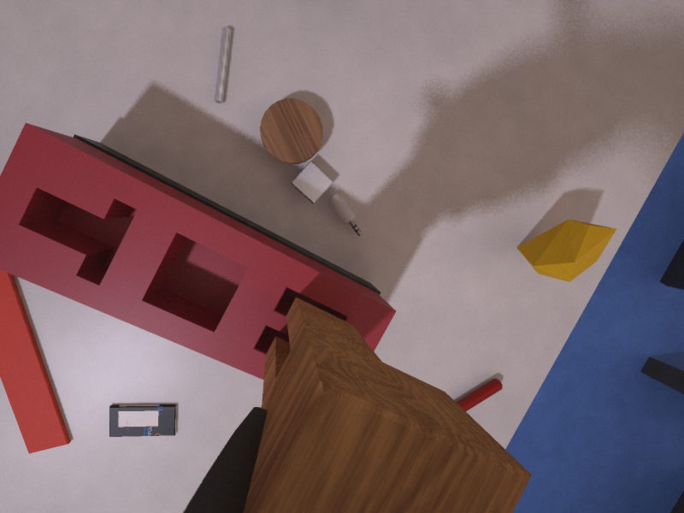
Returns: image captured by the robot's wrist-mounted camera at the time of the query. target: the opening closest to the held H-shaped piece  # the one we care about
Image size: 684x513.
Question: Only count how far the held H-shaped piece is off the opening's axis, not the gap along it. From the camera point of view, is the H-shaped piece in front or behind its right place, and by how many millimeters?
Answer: Behind, 4 mm

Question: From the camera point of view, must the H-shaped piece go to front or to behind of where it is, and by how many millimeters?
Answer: To front, 4 mm

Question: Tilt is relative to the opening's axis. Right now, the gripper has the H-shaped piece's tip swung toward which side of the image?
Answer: Left

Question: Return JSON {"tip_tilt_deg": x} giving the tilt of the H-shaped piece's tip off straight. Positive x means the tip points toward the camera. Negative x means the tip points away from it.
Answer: {"tip_tilt_deg": -4}

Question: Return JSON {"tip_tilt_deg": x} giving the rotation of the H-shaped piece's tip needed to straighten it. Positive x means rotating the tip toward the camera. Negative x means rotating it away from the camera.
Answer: {"tip_tilt_deg": 4}

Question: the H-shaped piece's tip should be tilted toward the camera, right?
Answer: yes

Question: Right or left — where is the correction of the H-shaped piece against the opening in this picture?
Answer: Left

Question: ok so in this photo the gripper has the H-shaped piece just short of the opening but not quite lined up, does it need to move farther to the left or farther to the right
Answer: farther to the left

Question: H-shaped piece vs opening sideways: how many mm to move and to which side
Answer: 4 mm, left
